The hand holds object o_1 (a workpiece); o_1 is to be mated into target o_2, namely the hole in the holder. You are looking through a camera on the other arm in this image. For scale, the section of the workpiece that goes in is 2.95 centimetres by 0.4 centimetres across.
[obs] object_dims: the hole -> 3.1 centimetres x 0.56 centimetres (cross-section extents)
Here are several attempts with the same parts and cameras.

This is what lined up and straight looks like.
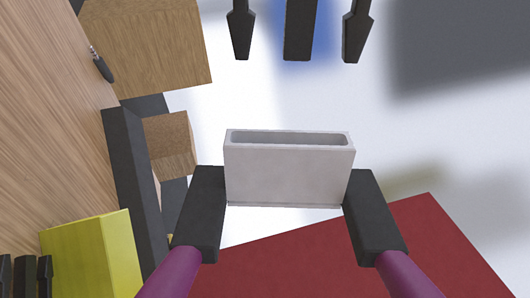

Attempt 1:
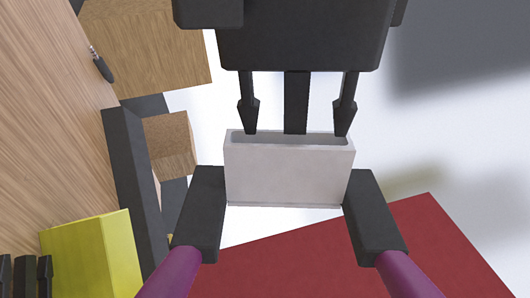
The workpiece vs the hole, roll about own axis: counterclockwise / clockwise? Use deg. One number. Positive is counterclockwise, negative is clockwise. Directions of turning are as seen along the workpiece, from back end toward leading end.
-4
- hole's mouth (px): (288, 138)
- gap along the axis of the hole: 1.1 mm

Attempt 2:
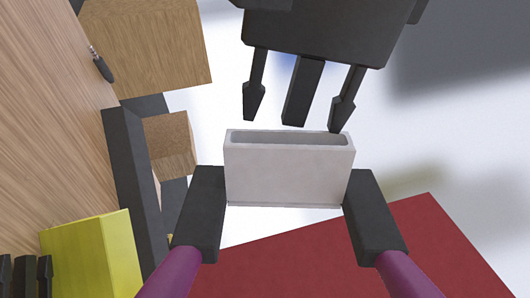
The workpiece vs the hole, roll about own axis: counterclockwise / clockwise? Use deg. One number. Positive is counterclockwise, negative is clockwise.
3
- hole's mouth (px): (288, 138)
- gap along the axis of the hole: 2.4 mm

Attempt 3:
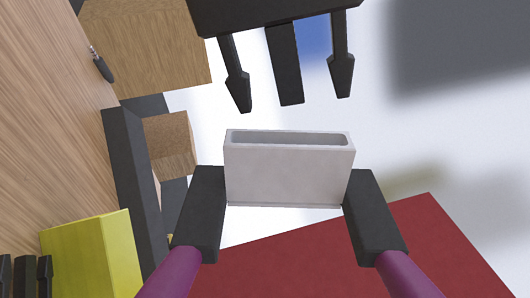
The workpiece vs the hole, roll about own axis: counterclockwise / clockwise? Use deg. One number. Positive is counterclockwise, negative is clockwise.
-3
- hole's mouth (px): (288, 138)
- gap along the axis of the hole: 10.4 mm

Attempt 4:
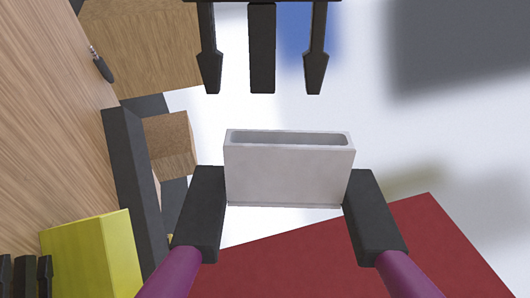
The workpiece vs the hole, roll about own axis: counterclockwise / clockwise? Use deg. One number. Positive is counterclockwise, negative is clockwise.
-1
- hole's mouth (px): (288, 138)
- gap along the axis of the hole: 13.0 mm

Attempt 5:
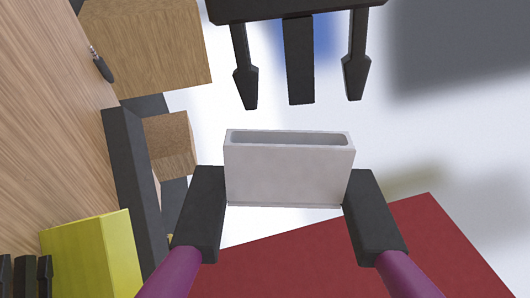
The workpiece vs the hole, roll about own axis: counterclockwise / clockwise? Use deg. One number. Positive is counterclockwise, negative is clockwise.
-2
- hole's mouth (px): (288, 138)
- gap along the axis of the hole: 12.1 mm

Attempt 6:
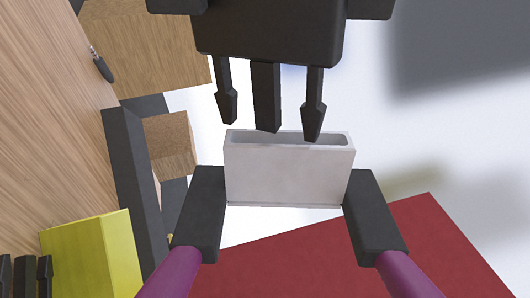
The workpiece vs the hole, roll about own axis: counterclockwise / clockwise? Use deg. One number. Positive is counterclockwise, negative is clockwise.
-24
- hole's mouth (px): (288, 138)
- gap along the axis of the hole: 1.9 mm

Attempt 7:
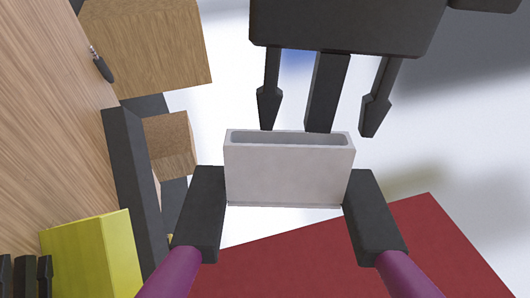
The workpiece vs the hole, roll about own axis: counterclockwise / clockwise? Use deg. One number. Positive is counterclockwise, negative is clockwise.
0
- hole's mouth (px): (288, 138)
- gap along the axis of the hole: 6.6 mm
